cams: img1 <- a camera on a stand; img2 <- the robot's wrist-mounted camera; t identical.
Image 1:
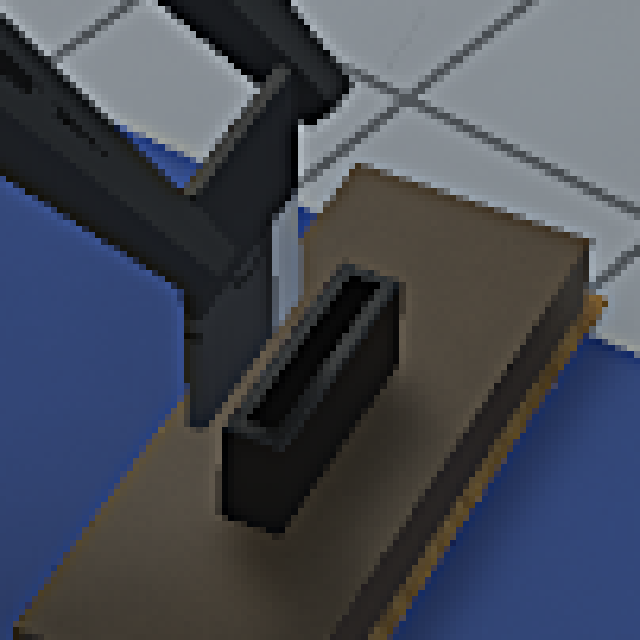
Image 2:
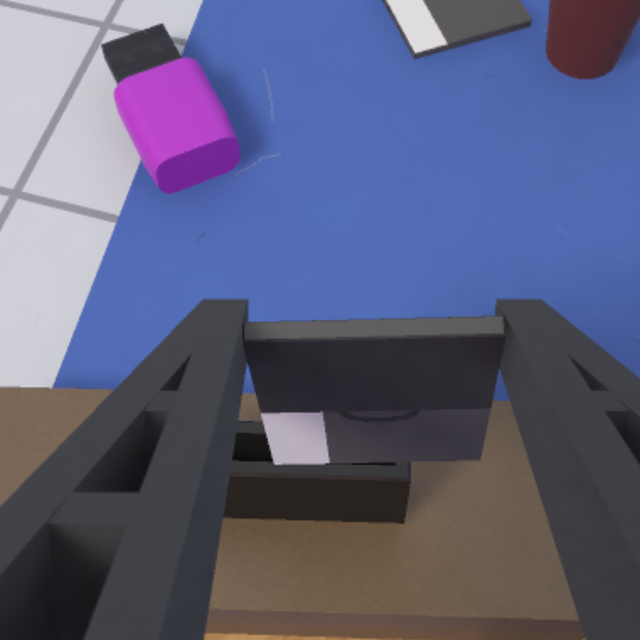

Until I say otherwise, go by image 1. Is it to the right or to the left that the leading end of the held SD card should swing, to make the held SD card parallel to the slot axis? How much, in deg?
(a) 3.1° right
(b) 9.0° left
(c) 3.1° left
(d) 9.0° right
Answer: c
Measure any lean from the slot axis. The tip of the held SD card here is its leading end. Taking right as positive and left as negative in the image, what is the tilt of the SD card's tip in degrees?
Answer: 3.1°
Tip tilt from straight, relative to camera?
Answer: 4.4° toward the camera.
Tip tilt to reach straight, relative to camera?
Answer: 4.4° away from the camera.
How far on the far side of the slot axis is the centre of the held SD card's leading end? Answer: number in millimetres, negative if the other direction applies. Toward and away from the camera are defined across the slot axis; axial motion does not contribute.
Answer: -7.9
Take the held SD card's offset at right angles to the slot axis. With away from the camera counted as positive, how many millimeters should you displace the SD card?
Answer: 7.9 mm
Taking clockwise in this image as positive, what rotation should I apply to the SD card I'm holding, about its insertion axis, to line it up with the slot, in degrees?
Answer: +1.8°
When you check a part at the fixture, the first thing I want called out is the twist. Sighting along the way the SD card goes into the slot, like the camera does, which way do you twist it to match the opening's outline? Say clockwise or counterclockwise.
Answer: clockwise
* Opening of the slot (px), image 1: (314, 351)
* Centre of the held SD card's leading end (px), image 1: (245, 362)
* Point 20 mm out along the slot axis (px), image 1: (320, 219)
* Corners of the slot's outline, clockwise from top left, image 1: (350, 273), (381, 284), (276, 431), (244, 420)
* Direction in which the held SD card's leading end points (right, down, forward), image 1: [-0.06, 0.88, 0.47]
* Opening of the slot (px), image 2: (291, 448)
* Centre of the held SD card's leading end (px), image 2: (376, 454)
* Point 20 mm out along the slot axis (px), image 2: (286, 367)
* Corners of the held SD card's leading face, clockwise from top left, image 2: (275, 448), (478, 444), (480, 461), (274, 465)
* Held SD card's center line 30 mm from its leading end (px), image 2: (373, 338)
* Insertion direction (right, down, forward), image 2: [0.00, 0.57, 0.82]
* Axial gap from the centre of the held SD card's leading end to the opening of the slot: 6.0 mm
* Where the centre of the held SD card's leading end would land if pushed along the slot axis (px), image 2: (375, 476)
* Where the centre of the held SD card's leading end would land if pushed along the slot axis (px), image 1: (243, 401)
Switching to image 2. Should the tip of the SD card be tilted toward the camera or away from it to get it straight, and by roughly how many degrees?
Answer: Toward the camera, 4.6°
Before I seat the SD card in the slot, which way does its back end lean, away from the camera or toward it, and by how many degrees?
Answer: Toward the camera, by 4.6 degrees.
